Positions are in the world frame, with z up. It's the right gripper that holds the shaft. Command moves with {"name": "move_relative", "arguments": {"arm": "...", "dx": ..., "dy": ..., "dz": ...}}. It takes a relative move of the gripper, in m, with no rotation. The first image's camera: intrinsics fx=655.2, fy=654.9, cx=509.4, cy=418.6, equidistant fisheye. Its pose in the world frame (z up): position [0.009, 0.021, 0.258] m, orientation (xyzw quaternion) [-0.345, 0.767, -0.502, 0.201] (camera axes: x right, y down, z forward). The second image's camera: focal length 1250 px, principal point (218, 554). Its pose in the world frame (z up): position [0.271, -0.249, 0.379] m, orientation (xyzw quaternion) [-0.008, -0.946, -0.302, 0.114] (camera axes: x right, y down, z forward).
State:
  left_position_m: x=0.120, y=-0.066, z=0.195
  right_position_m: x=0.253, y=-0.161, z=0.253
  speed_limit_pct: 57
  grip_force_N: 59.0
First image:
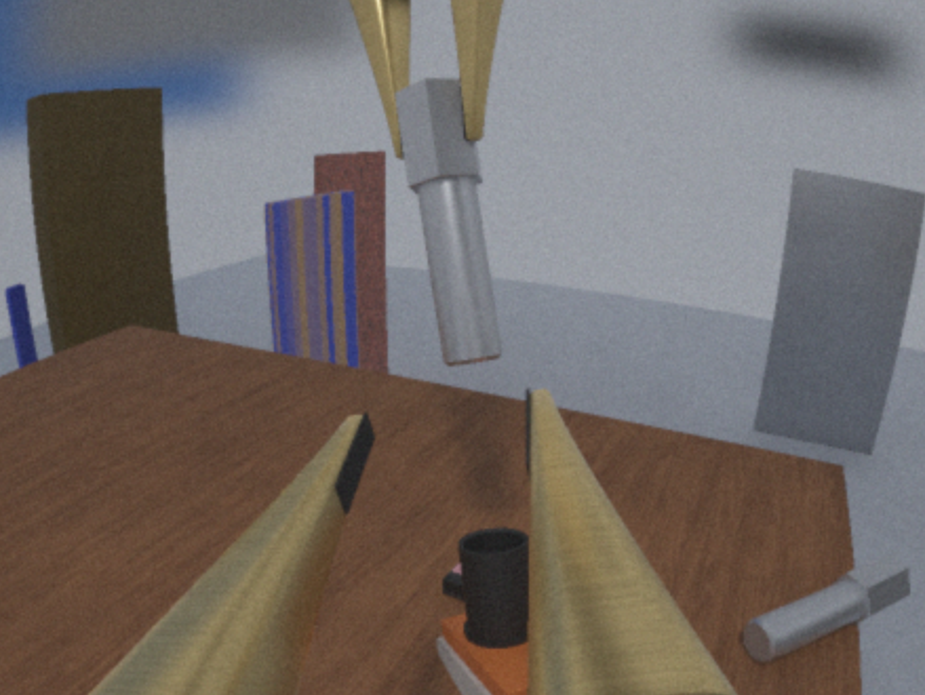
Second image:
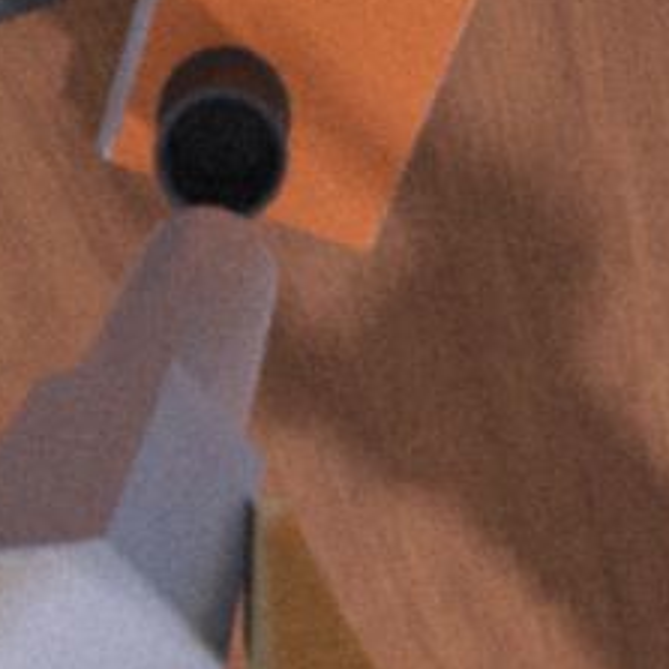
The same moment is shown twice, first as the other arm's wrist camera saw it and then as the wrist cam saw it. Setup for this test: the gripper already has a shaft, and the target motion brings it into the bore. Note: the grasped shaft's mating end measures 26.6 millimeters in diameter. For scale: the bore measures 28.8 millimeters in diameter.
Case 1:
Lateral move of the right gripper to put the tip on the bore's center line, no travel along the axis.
{"name": "move_relative", "arguments": {"arm": "right", "dx": -0.001, "dy": -0.001, "dz": 0.000}}
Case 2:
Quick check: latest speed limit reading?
57%
